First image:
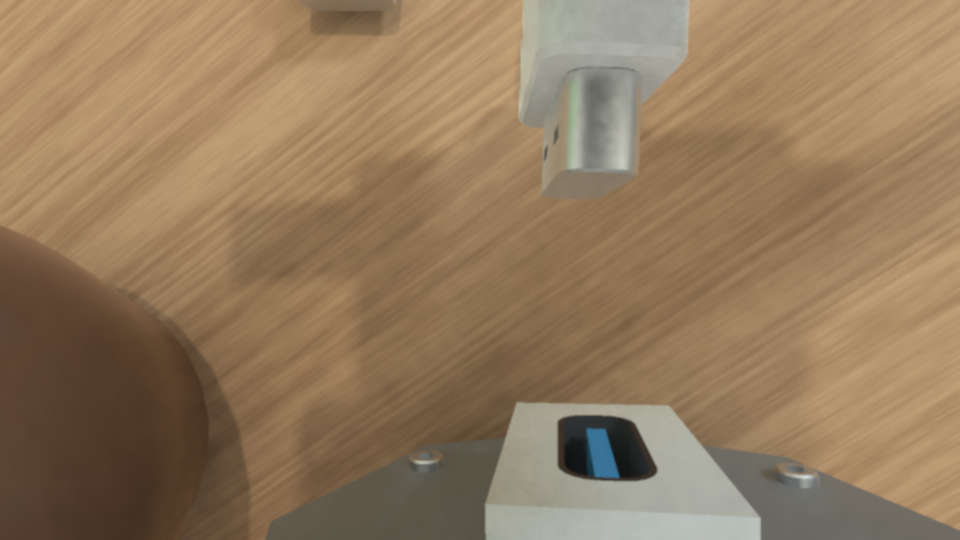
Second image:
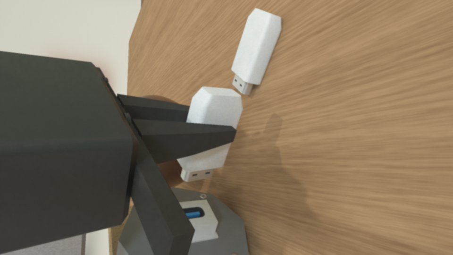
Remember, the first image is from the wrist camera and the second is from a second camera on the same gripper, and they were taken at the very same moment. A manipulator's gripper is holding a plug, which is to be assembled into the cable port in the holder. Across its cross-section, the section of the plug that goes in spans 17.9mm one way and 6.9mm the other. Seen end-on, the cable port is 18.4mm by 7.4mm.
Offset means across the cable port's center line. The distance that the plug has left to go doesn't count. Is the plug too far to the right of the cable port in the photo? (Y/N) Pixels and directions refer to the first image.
N

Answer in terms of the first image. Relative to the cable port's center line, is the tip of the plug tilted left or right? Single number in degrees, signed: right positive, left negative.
-3.2

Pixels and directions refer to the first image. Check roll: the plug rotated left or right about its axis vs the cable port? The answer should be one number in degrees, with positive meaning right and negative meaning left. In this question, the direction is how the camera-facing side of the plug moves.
8.5

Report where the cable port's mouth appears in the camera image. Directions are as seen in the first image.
[600, 442]

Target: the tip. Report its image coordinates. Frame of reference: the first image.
[583, 187]

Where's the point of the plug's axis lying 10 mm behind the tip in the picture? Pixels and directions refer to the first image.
[587, 88]

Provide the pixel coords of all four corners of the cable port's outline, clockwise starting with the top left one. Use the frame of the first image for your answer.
[562, 416], [626, 417], [655, 479], [564, 476]

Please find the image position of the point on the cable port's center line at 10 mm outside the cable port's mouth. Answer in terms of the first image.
[598, 343]

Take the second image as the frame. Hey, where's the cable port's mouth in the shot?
[188, 213]

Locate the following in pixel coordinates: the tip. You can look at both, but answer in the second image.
[196, 175]

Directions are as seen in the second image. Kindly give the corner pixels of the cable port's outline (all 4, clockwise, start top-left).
[171, 210], [200, 207], [205, 216], [174, 220]

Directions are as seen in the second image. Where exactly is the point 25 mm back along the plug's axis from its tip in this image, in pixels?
[208, 137]

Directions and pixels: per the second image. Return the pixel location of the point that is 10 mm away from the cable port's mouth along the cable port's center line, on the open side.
[192, 199]

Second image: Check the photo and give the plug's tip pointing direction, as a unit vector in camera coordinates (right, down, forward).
[-0.29, 0.86, 0.42]

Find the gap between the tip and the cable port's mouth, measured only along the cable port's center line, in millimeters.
25.8

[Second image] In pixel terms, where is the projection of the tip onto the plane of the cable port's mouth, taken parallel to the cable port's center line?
[187, 211]

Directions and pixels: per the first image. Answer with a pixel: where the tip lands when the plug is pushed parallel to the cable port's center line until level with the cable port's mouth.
[587, 443]

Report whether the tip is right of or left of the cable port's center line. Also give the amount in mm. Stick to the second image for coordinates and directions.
1.0 mm left

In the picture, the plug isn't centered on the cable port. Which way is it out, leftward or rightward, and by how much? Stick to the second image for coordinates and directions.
Leftward, 1.0 mm
